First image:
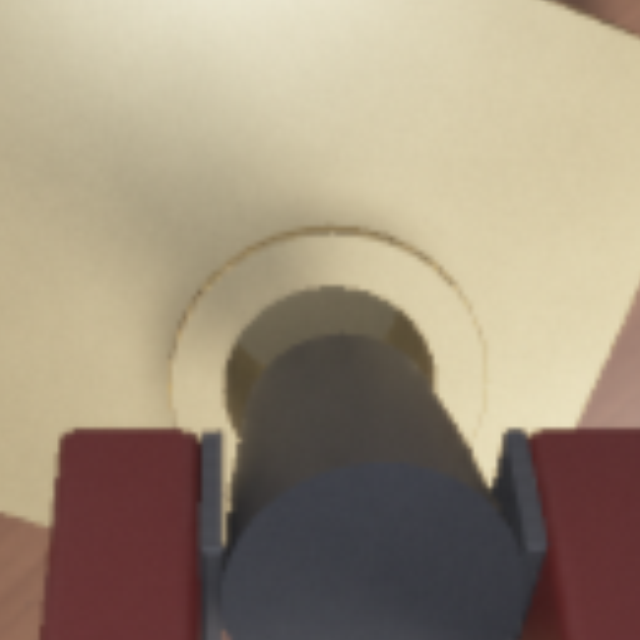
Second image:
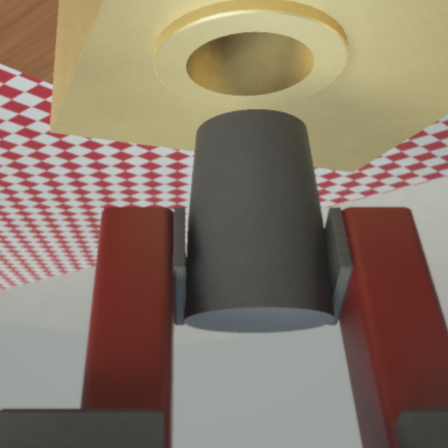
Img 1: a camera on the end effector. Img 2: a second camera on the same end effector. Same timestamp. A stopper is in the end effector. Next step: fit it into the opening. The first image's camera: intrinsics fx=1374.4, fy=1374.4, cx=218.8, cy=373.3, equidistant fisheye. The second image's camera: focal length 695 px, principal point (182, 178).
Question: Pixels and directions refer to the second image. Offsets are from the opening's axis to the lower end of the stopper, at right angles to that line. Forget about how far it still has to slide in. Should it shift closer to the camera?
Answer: Yes
